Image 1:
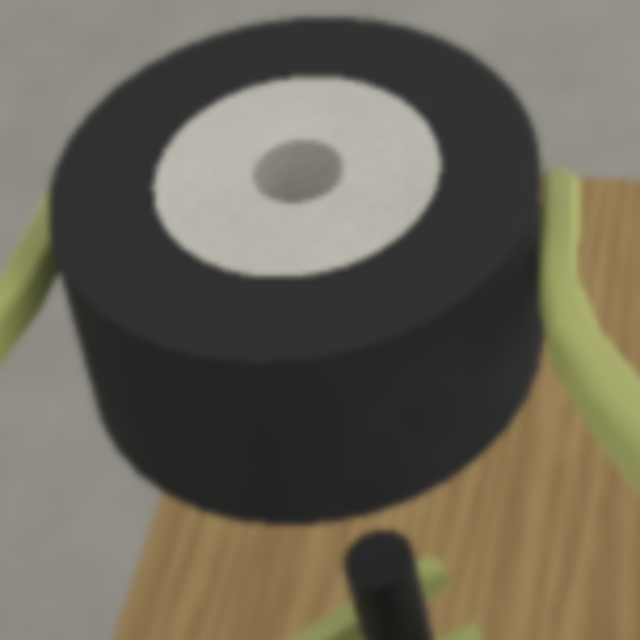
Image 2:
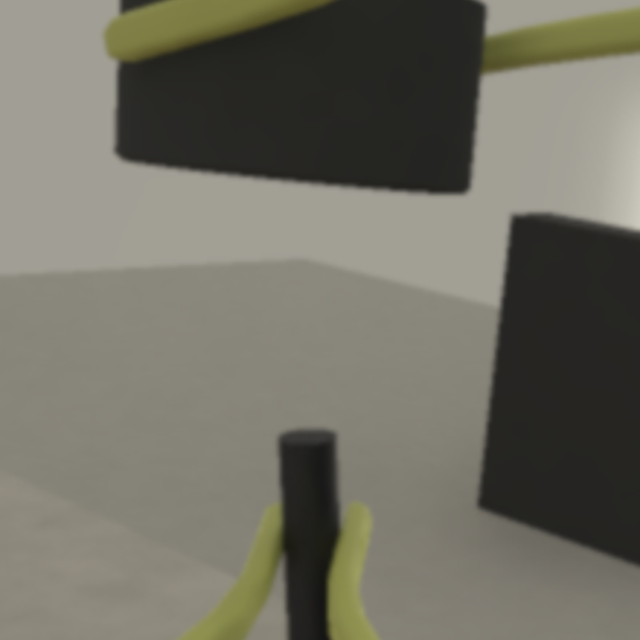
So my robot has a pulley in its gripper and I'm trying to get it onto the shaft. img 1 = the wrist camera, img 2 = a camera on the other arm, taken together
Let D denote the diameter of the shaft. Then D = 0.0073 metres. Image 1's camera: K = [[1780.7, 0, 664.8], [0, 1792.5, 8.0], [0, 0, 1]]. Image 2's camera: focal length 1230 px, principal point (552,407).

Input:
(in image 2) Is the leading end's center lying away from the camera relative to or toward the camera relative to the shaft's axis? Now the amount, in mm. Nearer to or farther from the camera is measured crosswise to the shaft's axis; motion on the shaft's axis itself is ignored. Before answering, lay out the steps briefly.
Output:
Image 2: leading end at (297,177), shaft at (307,436)
Image 1: leading end at (322,340), shaft at (378,558)
Let g be the gap along the axis, d the offset away from image 2's camera, and s the offset to the right in image 2
s ≈ 0.0 mm
In image 2 it looks 30.5 mm out along the axis: 0.96 g + 0.27 d = 30.5
In image 1 it looks 0.0 mm across the axis (right is positive): 0.94 d + 0.33 s = 0.0
Solving: g = 31.8 mm, d = 0.0 mm
Final answer: 0.0 mm
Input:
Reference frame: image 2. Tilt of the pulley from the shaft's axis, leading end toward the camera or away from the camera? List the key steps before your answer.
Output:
If it were straight, the pulley would be seen about 86° from end-on
It's seen about 88° from end-on
Its rear end leans 88 - 86 = 2° away from the camera, so its leading end points toward the camera
Final answer: toward
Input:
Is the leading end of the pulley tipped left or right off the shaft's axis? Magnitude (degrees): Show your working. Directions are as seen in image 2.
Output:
Leading end at (297,177)
10 mm back along its center line: (302,90)
If it were straight, that would be at (293,89)
The difference has a component of 9.2 px right
At about 8.8 px/mm, that's 9.2 / 8.8 = 1.0 mm
Its rear end leans asin(1.0 / 10) = 6° that way, so its leading end points left
Final answer: left, 6°
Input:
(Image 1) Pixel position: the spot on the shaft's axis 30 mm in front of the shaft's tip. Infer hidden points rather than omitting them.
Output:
(325,352)
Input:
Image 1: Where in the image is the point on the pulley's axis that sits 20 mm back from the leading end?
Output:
(300,184)
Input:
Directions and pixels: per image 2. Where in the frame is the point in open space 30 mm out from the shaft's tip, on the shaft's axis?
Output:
(297,191)
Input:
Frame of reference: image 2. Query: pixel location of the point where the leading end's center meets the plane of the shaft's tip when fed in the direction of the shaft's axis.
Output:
(307,436)
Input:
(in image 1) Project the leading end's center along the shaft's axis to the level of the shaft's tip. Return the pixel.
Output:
(378,558)
